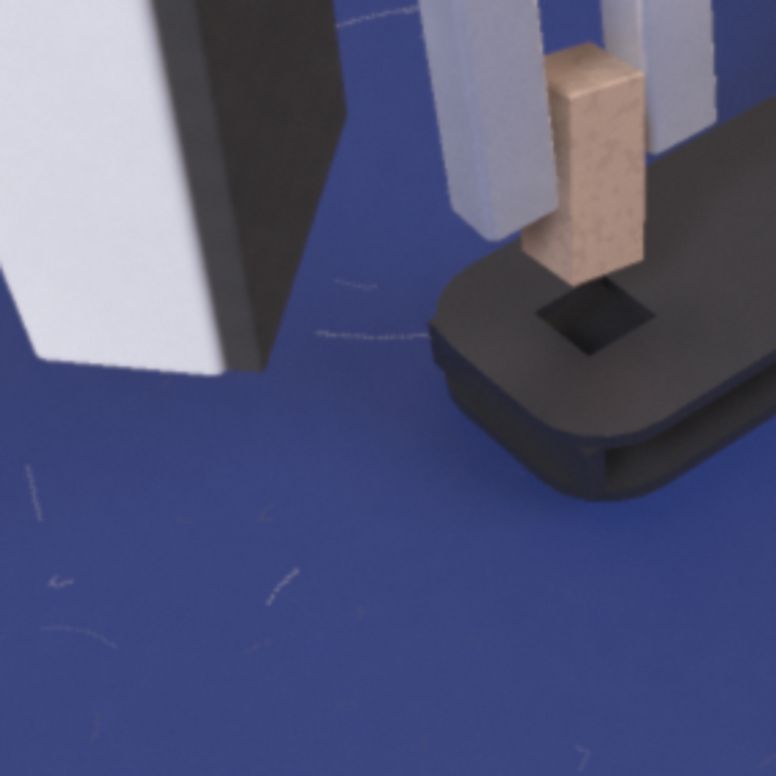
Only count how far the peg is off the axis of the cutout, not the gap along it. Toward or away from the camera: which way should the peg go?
Toward the camera
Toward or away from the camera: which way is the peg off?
Away from the camera
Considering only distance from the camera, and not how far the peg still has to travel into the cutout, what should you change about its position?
Move it closer to the camera
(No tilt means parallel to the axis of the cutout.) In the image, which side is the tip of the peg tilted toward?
Left
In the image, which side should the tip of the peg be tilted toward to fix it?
Right
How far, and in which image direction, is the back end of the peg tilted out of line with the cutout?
4° to the right
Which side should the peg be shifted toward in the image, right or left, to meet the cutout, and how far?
Right, 1.2 mm
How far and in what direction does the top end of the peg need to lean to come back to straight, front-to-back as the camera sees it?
10° toward the camera
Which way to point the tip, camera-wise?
Away from the camera.
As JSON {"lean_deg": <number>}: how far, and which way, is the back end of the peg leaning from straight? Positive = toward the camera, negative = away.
{"lean_deg": -10}
